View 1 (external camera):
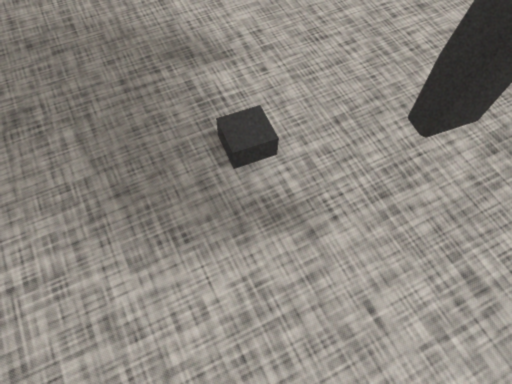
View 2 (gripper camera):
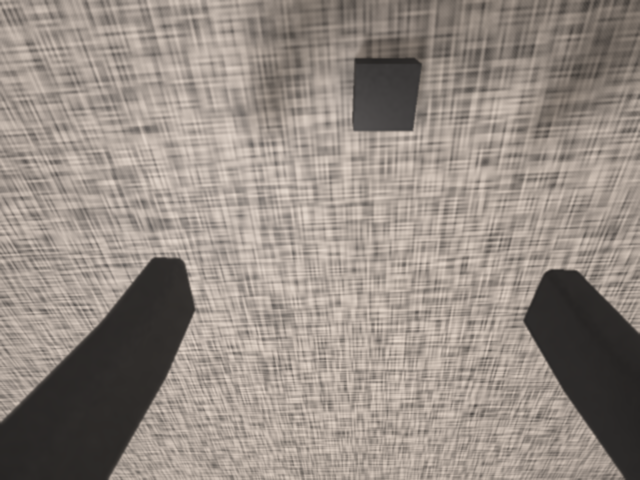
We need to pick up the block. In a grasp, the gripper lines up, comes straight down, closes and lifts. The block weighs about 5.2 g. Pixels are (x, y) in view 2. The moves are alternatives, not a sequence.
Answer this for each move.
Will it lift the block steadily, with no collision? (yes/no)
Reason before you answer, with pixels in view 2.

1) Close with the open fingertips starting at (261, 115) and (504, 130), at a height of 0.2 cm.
Way in: clear.
The fingers overlap it by 1.0 cm from their tips.
Width at the pads: 2.0 cm
Once gripped, the pads press on it head-on.
Weight: about 5.2 g
Center of mass: (383, 94), 0.8 cm horizontally from the middle of where it's gripped
The pads can hold that.
Answer: yes

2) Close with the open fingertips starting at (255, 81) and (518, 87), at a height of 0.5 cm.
Way in: clear.
The fingers overlap it by 0.7 cm from their tips.
Width at the pads: 2.0 cm
Once gripped, the pads press on it head-on.
Weight: about 5.2 g
Center of mass: (383, 94), 0.4 cm horizontally from the middle of where it's gripped
The pads can hold that.
Answer: yes

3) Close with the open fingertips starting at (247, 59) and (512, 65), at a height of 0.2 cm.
Way in: clear.
The fingers overlap it by 1.0 cm from their tips.
Width at the pads: 2.0 cm
Once gripped, the pads press on it head-on.
Weight: about 5.2 g
Center of mass: (383, 94), 0.7 cm horizontally from the middle of where it's gripped
The pads can hold that.
Answer: yes

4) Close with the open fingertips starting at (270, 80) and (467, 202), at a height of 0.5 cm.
Way in: clear.
The fingers overlap it by 0.8 cm from their tips.
They meet a corner or a slope.
That's too steep for friction to hold.
Answer: no

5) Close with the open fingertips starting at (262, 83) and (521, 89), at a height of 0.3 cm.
Way in: clear.
The fingers overlap it by 0.9 cm from their tips.
Width at the pads: 2.0 cm
Once gripped, the pads press on it head-on.
Weight: about 5.2 g
Center of mass: (383, 94), 0.4 cm horizontally from the middle of where it's gripped
The pads can hold that.
Answer: yes

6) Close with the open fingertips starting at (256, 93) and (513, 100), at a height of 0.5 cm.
Way in: clear.
The fingers overlap it by 0.8 cm from their tips.
Width at the pads: 2.0 cm
Once gripped, the pads press on it head-on.
Weight: about 5.2 g
Center of mass: (383, 94), 0.3 cm horizontally from the middle of where it's gripped
The pads can hold that.
Answer: yes

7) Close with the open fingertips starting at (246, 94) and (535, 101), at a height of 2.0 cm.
Way in: clear.
Between the pads: nothing. They close 0.8 cm short of it.
Answer: no

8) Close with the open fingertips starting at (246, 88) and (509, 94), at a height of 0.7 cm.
Way in: clear.
The fingers overlap it by 0.6 cm from their tips.
Width at the pads: 2.0 cm
Once gripped, the pads press on it head-on.
Weight: about 5.2 g
Center of mass: (383, 94), 0.2 cm horizontally from the middle of where it's gripped
The pads can hold that.
Answer: yes
